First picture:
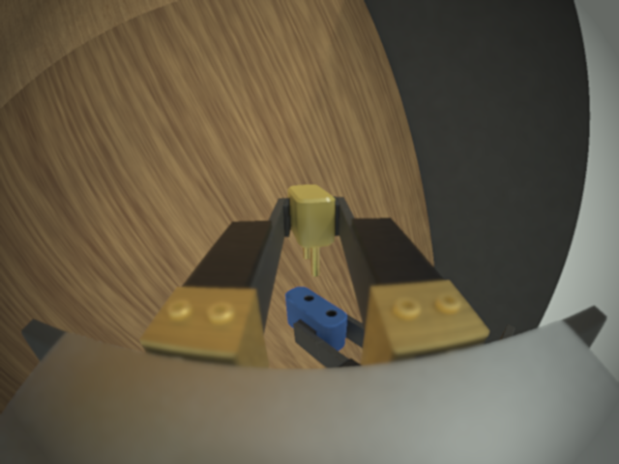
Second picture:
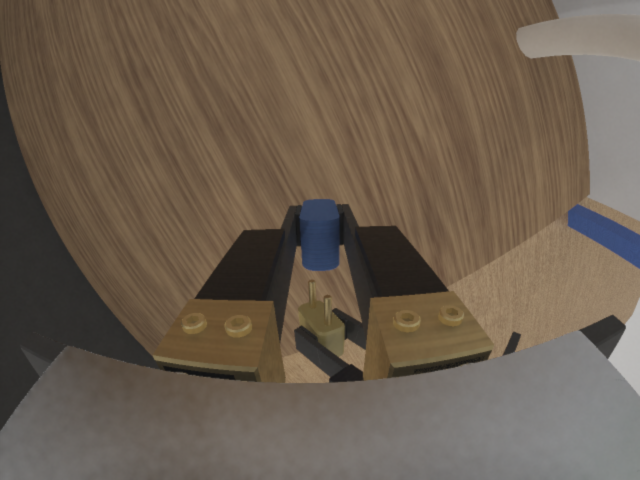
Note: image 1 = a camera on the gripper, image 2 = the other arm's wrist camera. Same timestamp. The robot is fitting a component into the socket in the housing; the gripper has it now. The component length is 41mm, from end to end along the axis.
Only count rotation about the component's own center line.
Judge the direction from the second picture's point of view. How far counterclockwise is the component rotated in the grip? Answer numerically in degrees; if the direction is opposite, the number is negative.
-13.6

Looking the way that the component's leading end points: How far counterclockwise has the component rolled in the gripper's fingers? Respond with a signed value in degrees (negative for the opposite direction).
+13.6

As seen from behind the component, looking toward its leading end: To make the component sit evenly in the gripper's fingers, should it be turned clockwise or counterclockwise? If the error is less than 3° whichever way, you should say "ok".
Clockwise

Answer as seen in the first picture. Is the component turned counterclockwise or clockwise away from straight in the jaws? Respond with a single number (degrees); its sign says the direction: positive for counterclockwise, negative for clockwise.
+13.6
